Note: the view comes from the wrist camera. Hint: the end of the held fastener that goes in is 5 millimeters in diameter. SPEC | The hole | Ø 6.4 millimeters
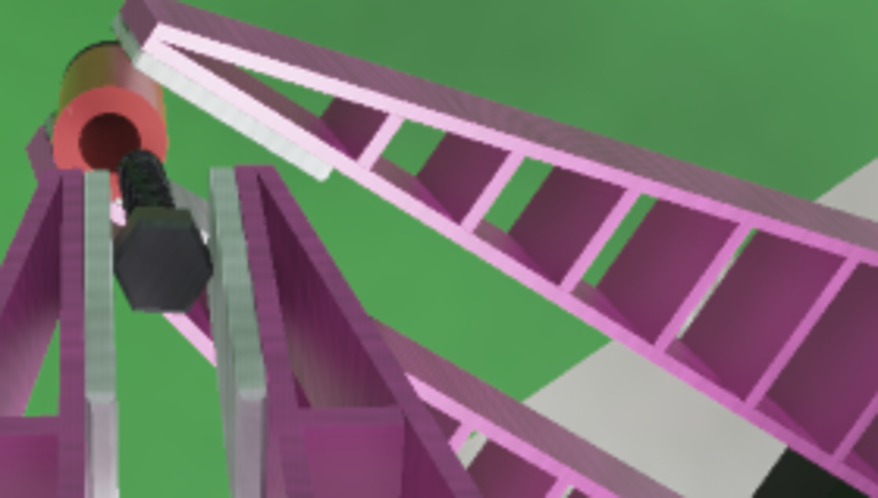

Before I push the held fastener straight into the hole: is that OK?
No. Tilt the held fastener's rear end 3° left, pivoting on its leading end. Shift the held fastener 3.1 mm left and 2.9 mm to the near side. Then push it straight in.

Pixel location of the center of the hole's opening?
(109, 143)

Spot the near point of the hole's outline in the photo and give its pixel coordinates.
(109, 112)

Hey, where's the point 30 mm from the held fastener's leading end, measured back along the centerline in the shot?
(162, 263)

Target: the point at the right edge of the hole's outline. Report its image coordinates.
(141, 143)

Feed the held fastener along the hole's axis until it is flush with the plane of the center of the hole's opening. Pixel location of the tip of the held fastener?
(140, 171)

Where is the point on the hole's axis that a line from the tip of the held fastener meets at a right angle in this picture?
(109, 144)

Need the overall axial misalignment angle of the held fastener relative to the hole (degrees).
3°
